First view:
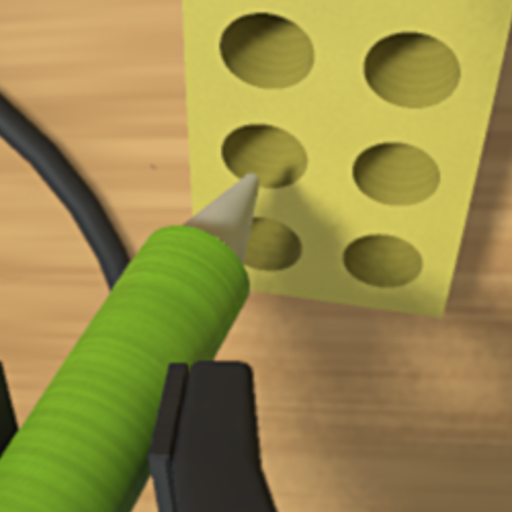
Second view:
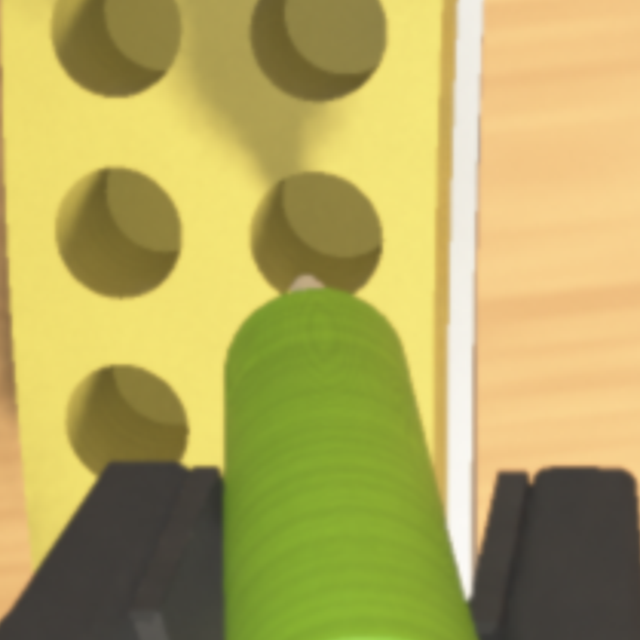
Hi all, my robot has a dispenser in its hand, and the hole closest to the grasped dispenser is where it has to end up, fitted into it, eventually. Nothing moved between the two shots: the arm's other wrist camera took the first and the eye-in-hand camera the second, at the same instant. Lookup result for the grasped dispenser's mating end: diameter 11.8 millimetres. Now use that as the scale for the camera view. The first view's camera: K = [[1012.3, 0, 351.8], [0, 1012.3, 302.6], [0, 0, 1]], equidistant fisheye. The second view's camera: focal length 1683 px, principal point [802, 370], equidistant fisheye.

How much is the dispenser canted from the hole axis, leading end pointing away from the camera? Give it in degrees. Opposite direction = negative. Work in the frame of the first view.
4

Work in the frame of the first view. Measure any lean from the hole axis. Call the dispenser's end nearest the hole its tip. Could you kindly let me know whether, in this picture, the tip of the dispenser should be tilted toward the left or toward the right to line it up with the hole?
The tip should be tilted toward the left.

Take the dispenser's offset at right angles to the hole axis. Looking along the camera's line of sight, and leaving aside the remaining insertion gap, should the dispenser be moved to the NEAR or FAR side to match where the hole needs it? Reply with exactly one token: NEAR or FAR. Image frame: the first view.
FAR
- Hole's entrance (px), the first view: [264, 157]
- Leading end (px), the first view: [252, 180]
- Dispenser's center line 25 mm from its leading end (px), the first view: [182, 293]
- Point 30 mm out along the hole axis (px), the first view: [225, 308]
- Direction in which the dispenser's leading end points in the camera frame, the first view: [0.30, -0.67, 0.68]
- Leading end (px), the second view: [306, 286]
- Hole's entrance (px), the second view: [315, 239]
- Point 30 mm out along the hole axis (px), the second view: [260, 325]
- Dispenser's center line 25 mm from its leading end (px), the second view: [318, 396]
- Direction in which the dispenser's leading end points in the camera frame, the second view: [-0.31, -0.40, 0.86]
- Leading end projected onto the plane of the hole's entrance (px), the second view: [318, 265]
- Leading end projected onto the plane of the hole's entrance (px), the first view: [262, 143]
